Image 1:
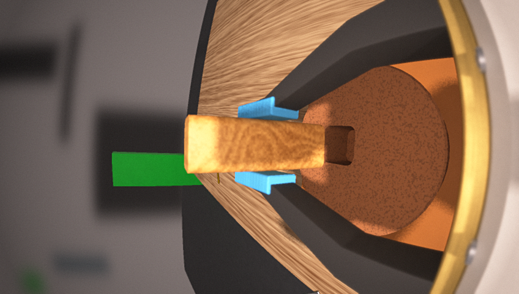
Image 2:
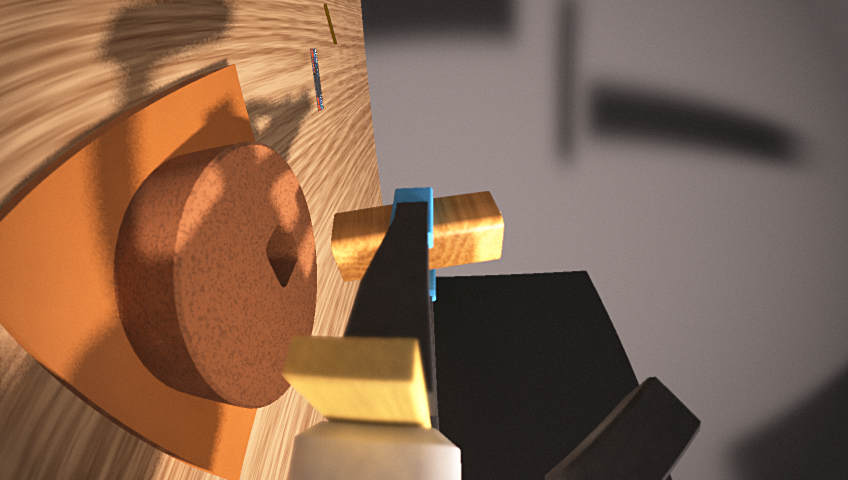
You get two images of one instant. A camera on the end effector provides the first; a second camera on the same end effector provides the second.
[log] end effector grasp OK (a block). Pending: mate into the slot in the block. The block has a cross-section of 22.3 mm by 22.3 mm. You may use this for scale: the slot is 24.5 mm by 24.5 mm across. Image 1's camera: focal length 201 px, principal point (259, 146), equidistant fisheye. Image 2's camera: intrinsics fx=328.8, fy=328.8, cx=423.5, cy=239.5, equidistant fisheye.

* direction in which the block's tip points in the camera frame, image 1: [0.90, 0.01, 0.43]
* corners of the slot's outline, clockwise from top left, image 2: (284, 212), (300, 254), (284, 292), (263, 249)
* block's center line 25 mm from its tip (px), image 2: (399, 238)
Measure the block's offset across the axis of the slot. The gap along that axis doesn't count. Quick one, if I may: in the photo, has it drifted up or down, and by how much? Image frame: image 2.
Up, 1.4 mm
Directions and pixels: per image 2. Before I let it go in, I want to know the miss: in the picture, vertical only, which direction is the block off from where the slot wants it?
Up
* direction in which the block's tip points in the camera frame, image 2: [-0.99, 0.15, -0.04]
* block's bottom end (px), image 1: (310, 145)
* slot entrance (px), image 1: (338, 144)
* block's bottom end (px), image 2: (339, 247)
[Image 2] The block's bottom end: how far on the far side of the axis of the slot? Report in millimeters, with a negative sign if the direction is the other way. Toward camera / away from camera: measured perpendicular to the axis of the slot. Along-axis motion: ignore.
-0.9
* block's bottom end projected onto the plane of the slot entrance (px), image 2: (282, 248)
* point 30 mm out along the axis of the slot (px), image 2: (348, 250)
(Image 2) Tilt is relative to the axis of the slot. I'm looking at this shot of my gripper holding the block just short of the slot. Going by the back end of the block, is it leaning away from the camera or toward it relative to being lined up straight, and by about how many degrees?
Away from the camera, 5°
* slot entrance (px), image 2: (283, 252)
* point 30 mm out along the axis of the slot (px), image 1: (306, 142)
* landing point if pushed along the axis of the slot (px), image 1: (337, 147)
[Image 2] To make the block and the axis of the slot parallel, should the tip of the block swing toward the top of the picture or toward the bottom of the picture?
up
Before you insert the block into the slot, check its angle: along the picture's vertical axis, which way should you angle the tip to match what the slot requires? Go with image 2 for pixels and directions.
Up
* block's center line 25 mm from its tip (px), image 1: (270, 145)
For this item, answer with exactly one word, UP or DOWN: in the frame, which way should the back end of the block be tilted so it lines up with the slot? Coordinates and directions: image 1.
UP
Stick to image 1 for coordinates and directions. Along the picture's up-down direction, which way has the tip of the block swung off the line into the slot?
Upward
